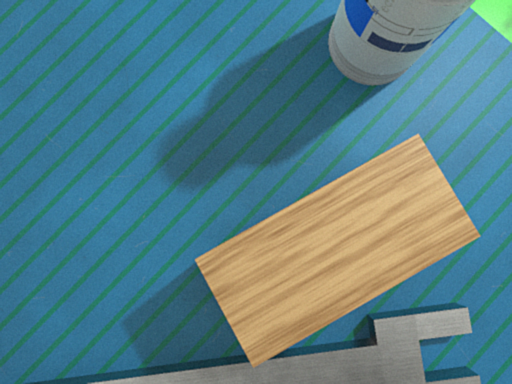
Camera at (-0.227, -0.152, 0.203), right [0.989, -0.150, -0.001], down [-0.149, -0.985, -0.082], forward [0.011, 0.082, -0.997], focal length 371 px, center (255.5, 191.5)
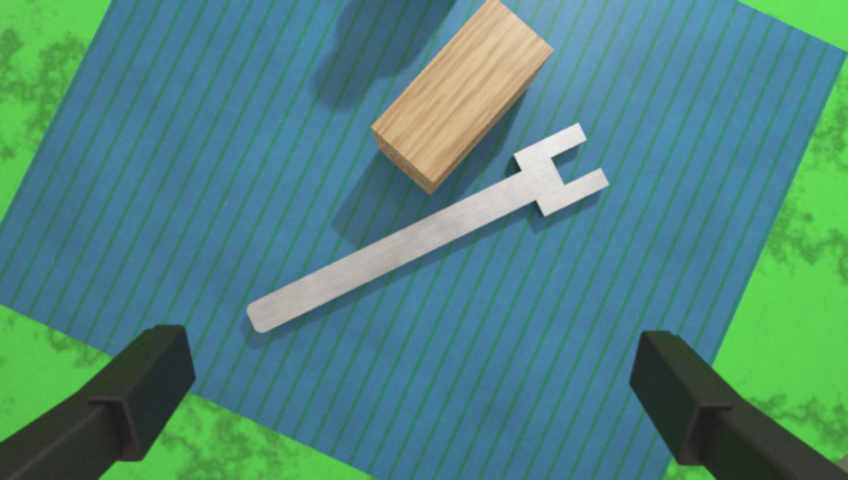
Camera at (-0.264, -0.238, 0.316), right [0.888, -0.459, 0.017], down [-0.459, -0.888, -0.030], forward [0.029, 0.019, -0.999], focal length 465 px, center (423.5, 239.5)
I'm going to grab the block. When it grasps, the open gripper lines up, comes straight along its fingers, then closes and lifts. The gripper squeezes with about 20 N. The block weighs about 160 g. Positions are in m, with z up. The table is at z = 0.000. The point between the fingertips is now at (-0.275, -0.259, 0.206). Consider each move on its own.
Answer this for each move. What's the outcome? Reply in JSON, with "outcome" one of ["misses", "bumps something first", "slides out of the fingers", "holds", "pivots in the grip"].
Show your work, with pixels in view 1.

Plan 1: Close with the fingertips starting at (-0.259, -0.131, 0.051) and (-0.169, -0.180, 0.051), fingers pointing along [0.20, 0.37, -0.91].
Open fingertips: (171, 183) and (410, 268)
Their height above the table: 0.051 m
Way in: a finger hits the block at (415, 271).
Answer: {"outcome": "bumps something first"}

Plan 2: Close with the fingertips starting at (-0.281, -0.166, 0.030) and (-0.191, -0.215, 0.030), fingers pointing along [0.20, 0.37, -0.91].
Open fingertips: (144, 270) and (357, 347)
Their height above the table: 0.030 m
Way in: clear.
The fingers overlap it by 0.029 m from their tips.
They meet a corner or a slope.
That's too steep for friction to hold.
Answer: {"outcome": "slides out of the fingers"}

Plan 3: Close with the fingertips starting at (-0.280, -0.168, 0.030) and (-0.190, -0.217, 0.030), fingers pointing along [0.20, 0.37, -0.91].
Open fingertips: (147, 274) and (360, 352)
Their height above the table: 0.030 m
Way in: clear.
The fingers overlap it by 0.028 m from their tips.
They meet a corner or a slope.
That's too steep for friction to hold.
Answer: {"outcome": "slides out of the fingers"}

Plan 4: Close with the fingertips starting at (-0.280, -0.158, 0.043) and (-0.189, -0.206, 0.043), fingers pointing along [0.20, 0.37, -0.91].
Open fingertips: (137, 253) and (366, 337)
Their height above the table: 0.043 m
Way in: clear.
The fingers overlap it by 0.017 m from their tips.
They meet a corner or a slope.
That's too steep for friction to hold.
Answer: {"outcome": "slides out of the fingers"}
